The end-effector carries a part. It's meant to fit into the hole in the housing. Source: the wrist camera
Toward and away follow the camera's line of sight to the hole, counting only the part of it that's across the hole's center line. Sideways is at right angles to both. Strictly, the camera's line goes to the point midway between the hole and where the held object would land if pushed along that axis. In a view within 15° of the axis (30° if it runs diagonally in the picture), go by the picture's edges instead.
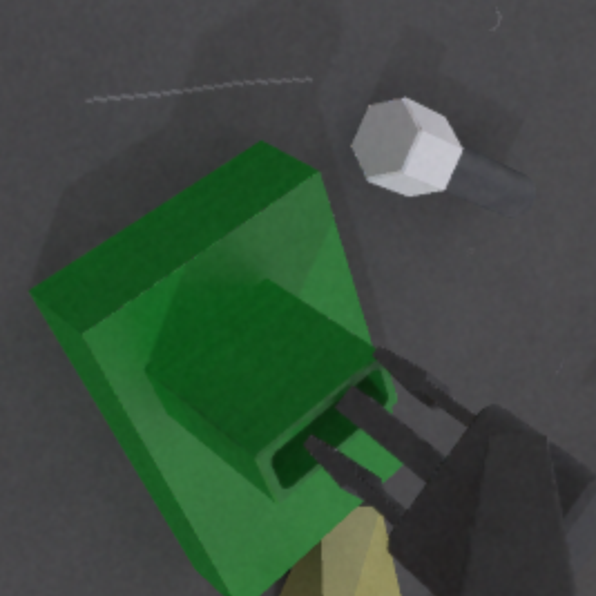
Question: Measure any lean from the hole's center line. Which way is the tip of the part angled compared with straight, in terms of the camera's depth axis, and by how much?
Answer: Away from the camera, 5°
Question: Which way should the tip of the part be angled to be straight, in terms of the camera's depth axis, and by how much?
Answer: Toward the camera, 5°
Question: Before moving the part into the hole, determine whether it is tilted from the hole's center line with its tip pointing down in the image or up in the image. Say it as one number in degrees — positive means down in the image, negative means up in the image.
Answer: -3
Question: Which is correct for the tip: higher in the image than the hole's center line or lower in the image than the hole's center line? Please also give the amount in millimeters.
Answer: higher, 4.7 mm
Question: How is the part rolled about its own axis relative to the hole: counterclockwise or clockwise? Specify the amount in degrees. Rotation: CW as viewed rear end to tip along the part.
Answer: counterclockwise, 24 degrees
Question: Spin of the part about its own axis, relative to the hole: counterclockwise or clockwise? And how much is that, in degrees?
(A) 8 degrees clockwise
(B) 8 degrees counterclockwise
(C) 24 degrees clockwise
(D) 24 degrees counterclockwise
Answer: D
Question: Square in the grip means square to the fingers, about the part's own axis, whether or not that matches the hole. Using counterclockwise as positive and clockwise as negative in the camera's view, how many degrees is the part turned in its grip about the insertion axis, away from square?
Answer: +31°
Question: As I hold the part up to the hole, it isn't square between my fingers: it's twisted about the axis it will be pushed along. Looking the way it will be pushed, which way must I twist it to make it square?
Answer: Clockwise
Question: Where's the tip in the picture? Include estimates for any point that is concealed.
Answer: (355,403)
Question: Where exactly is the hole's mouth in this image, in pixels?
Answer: (332,428)
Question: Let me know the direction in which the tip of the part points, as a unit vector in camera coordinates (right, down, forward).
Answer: [-0.68, -0.41, 0.61]
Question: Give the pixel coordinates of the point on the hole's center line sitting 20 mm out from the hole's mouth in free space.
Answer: (430,499)
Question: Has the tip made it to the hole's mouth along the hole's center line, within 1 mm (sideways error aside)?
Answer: yes
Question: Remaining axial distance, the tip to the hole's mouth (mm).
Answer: 0.8 mm
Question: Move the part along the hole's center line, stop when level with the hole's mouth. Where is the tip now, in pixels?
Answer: (351,401)
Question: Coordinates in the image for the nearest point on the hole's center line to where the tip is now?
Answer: (336,431)
